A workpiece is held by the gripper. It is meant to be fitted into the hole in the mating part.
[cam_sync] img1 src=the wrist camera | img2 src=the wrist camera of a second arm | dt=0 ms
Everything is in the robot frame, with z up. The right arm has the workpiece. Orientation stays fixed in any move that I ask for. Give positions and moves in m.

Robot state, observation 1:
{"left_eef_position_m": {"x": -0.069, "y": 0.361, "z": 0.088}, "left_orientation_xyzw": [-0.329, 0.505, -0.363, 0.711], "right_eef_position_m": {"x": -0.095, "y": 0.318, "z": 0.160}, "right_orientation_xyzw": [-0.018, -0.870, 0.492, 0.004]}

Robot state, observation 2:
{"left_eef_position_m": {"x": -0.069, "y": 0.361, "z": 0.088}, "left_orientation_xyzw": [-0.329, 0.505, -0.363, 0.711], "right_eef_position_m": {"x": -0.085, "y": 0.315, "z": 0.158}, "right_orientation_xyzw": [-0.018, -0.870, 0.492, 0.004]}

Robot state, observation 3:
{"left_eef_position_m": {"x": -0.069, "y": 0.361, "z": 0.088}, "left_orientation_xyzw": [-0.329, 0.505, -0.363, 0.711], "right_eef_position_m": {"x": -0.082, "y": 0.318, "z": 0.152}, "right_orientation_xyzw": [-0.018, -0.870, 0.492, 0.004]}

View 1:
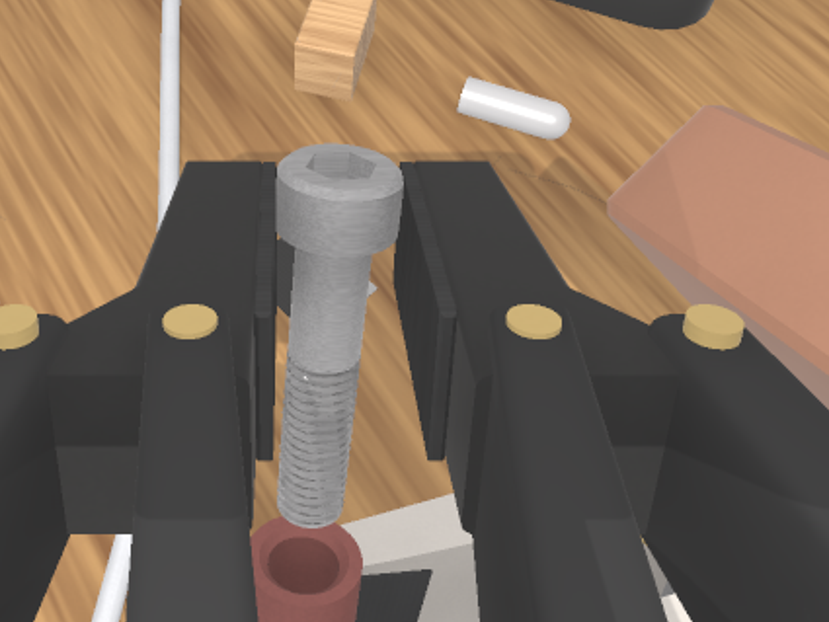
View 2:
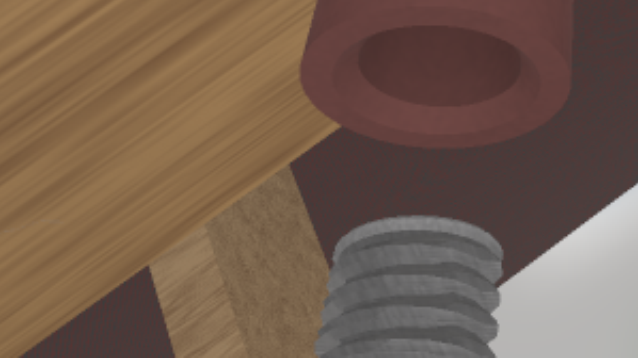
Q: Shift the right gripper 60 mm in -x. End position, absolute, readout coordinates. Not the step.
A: {"x": -0.142, "y": 0.318, "z": 0.152}
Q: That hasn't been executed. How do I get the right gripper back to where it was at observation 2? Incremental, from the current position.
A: {"x": -0.003, "y": -0.003, "z": 0.006}
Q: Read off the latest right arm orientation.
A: [-0.018, -0.870, 0.492, 0.004]
